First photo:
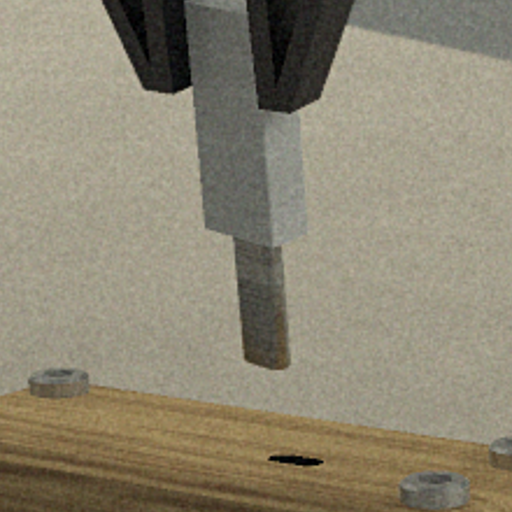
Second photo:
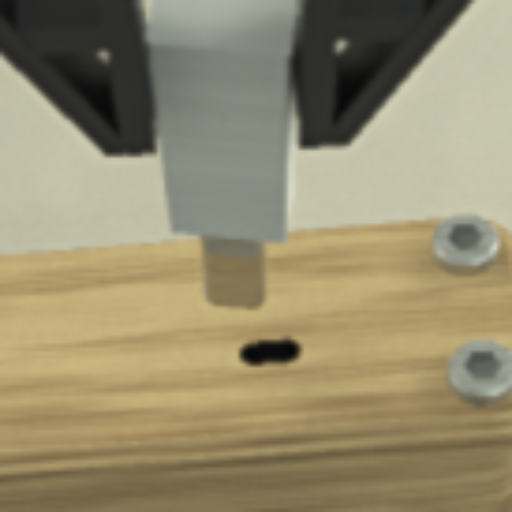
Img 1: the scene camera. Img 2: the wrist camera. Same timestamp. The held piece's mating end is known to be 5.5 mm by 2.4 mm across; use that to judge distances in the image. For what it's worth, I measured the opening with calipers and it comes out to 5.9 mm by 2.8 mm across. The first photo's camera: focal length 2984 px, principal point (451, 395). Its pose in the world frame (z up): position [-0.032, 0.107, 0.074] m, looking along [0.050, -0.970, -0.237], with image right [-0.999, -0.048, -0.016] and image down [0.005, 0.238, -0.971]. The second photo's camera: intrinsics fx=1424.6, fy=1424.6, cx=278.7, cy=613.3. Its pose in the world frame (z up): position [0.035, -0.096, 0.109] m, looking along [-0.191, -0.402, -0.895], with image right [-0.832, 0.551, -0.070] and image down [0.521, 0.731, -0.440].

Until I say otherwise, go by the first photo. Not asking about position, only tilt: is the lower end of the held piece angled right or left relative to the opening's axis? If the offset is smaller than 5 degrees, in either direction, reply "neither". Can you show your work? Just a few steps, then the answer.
Lower end at (267, 362)
30 mm back along its center line: (242, 60)
If it were straight, that would be at (257, 47)
The difference has a component of 15.2 px left
At about 10.87 px/mm, that's 15.2 / 10.87 = 1.4 mm
Its tail end leans asin(1.4 / 30) = 3° that way, so its lower end points right
Answer: neither
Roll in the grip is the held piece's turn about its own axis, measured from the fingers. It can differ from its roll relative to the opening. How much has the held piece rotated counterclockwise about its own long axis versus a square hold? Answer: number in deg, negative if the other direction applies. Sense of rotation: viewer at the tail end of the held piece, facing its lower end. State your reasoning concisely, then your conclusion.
Across its lower end, its midline runs from (258, 366) to (276, 358)
Square in the fingers, that would run from (259, 366) to (274, 357)
So it's rolled about 9° clockwise
Answer: -9
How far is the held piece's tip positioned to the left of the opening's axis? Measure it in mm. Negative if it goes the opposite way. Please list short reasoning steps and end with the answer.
Lower end at (267, 362), opening at (295, 460)
Gap along the axis ≈ 9.6 mm
Pushed straight in, it lands at (270, 458)
Its miss has a component of 25.0 px left
Scale that way ≈ 10.43 px/mm
Offset = 25.0 / 10.43 = 2.4 mm
Answer: +2.4
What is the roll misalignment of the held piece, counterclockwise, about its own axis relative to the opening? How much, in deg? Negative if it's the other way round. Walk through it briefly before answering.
Across its lower end, its midline runs from (258, 366) to (276, 358)
Matched to the opening, that would run from (259, 366) to (274, 357)
So it's rolled about 9° clockwise
Answer: -9
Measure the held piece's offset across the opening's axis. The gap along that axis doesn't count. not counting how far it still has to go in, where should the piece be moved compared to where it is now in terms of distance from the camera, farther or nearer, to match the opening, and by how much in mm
nearer, 0.8 mm
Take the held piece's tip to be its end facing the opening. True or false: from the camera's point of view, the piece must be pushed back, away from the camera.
False
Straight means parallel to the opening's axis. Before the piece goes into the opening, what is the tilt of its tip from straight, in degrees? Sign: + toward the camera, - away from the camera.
-10°
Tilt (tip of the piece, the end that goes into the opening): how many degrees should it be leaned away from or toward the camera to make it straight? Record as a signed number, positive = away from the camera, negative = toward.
-10°
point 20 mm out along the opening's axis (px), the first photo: (289, 255)
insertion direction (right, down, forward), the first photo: [0.02, 0.97, 0.24]
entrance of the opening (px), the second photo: (270, 352)
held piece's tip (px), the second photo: (235, 296)
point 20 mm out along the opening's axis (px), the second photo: (251, 204)
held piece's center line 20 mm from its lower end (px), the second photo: (229, 161)
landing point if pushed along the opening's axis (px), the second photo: (245, 361)
